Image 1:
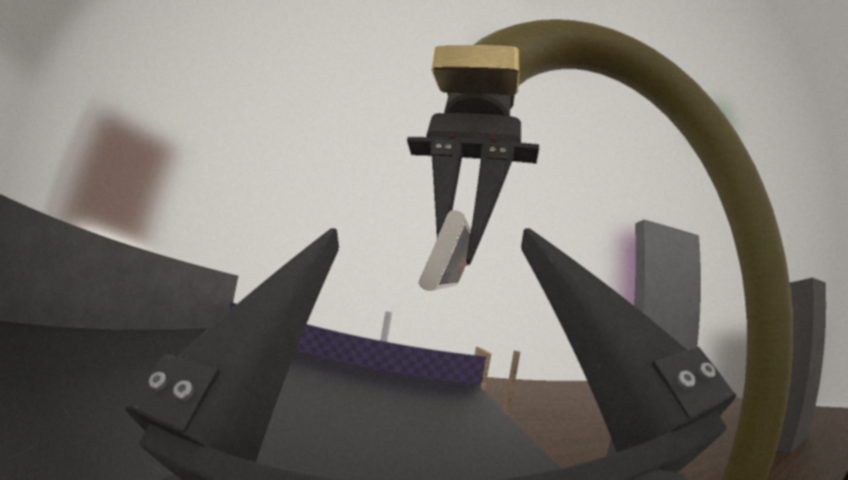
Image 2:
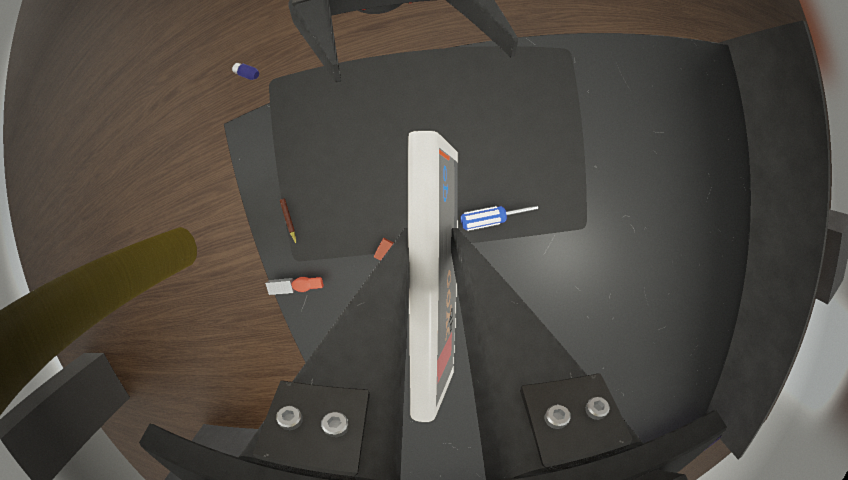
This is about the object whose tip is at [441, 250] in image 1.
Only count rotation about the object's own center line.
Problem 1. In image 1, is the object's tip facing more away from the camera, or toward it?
Toward
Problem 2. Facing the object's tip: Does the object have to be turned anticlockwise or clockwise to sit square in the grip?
Anticlockwise
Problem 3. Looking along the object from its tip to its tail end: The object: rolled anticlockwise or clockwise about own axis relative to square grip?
Clockwise
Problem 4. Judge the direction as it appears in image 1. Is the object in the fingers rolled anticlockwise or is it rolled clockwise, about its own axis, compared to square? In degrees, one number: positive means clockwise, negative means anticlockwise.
17
